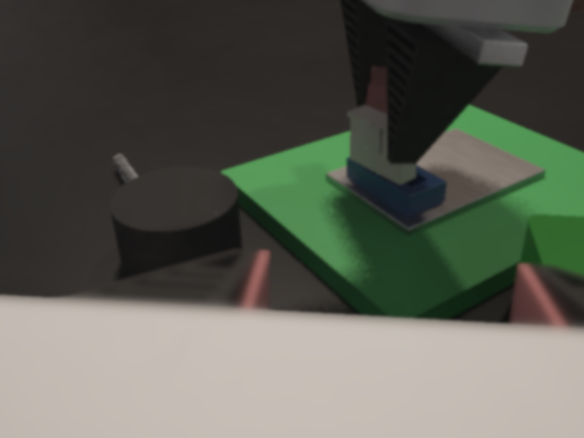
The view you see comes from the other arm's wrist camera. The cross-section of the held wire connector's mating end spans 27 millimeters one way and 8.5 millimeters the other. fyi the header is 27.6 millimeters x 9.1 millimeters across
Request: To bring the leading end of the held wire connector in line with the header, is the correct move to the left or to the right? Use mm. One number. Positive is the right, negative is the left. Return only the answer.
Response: 5.0
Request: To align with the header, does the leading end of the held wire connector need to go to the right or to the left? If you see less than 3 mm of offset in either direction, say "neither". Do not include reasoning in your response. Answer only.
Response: right
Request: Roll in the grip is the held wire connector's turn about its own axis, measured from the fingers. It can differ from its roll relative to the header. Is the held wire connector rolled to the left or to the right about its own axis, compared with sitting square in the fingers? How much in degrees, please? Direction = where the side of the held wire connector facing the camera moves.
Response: right, 26°
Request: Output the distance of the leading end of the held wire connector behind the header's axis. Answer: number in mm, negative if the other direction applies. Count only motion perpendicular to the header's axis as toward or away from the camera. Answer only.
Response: -8.0
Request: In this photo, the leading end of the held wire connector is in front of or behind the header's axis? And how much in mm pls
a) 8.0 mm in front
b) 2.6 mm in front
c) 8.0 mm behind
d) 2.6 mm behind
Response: a
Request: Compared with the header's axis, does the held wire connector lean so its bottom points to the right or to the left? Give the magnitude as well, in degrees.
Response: right, 1°
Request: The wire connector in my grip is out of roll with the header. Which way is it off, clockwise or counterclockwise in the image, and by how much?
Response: Counterclockwise, by 5°.
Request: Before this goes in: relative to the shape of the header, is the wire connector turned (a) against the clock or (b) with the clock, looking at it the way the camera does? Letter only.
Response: a
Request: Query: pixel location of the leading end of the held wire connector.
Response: x=381, y=168
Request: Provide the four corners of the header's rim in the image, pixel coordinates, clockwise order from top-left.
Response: x=363, y=158, x=381, y=152, x=428, y=179, x=410, y=186
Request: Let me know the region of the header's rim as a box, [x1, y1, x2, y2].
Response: [363, 152, 428, 186]
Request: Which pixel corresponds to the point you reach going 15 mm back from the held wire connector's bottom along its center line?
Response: x=383, y=131
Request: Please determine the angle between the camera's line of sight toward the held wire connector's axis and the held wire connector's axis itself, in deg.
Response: 62°
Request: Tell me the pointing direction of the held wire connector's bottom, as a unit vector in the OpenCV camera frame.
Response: [0.02, 0.87, 0.49]
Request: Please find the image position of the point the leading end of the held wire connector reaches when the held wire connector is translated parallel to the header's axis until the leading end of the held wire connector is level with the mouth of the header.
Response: x=381, y=178
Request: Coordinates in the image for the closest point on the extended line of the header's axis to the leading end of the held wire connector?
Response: x=395, y=158
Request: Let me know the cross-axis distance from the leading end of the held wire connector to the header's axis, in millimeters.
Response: 9.5 mm
